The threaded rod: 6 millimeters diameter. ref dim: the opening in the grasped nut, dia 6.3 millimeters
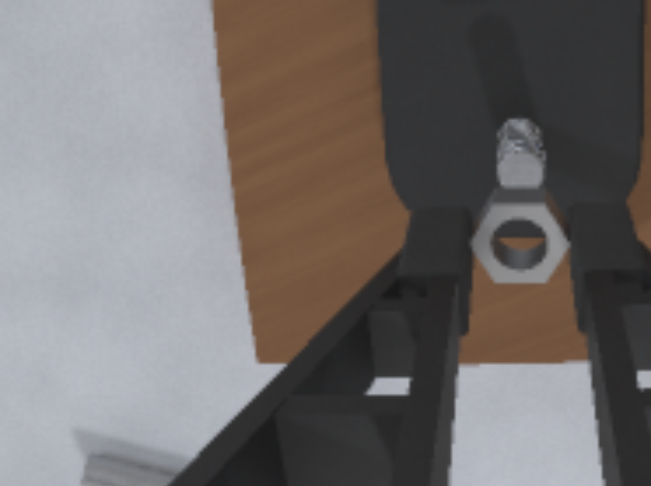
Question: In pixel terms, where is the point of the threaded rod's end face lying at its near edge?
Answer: x=520, y=151
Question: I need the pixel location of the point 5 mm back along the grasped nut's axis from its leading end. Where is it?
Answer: x=519, y=244
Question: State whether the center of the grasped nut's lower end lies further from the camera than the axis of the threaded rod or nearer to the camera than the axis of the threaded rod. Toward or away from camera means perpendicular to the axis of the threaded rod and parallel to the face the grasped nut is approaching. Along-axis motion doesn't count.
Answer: Further
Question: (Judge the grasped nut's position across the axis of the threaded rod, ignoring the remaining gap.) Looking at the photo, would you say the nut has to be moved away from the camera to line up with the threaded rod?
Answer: No
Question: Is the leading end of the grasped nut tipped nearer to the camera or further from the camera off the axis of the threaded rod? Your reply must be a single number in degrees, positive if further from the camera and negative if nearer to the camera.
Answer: -1
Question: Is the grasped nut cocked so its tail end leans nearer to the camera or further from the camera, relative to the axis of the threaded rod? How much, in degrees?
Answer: 1 degree further
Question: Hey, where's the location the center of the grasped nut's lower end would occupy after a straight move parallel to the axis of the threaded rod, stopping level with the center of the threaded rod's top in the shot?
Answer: x=520, y=190
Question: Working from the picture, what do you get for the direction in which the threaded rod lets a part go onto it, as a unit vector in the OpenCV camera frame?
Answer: [0.01, -0.32, 0.95]
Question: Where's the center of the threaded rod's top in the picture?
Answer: x=521, y=173
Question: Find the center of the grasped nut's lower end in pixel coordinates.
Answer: x=521, y=224
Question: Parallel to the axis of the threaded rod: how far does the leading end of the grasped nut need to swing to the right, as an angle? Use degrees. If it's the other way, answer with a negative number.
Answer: -3
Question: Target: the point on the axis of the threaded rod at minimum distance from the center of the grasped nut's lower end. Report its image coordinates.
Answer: x=522, y=206
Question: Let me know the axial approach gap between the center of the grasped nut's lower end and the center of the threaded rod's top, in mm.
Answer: 10.5
